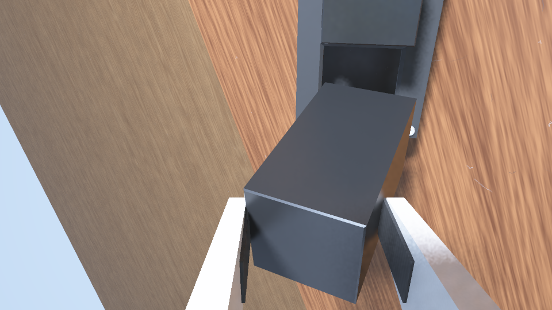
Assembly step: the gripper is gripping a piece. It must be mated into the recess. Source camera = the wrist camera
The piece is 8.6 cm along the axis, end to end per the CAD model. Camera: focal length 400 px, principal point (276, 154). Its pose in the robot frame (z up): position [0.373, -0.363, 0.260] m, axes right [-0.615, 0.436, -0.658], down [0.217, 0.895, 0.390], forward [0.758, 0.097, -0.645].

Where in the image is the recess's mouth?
(358, 85)

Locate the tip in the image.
(365, 127)

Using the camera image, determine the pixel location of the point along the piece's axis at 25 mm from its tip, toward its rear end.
(350, 155)

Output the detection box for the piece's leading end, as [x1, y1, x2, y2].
[324, 83, 415, 169]

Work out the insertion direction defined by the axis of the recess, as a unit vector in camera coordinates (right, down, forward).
[0.16, -0.51, 0.85]

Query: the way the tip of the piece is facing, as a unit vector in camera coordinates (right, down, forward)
[0.43, -0.58, 0.69]

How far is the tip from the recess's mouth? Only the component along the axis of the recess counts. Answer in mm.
50 mm

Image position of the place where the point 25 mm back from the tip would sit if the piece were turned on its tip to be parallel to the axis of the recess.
(366, 151)

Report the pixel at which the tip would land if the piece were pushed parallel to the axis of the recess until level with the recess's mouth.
(363, 91)

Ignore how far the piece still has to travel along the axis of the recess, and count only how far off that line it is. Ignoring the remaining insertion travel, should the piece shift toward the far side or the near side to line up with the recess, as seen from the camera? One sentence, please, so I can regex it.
It should shift toward the near side.

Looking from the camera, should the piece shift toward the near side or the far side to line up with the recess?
Near side

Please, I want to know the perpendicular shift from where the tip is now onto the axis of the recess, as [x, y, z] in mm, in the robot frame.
[-0.2, -5.1, 1.7]

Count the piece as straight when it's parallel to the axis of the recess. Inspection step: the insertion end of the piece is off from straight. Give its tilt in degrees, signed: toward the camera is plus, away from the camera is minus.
5.7°

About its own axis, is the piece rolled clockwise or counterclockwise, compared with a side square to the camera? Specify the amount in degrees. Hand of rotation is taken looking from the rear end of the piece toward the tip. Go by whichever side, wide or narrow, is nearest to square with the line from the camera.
17.4 degrees counterclockwise

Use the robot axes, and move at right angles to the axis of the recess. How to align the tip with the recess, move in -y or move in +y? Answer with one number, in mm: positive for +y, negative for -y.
-5

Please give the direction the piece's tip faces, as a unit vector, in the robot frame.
[0.14, -0.26, -0.96]

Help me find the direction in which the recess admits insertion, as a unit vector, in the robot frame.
[0.43, -0.30, -0.85]

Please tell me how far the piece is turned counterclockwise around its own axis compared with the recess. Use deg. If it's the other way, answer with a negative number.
0.0

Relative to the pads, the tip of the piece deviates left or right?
right

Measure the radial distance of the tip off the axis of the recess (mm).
5
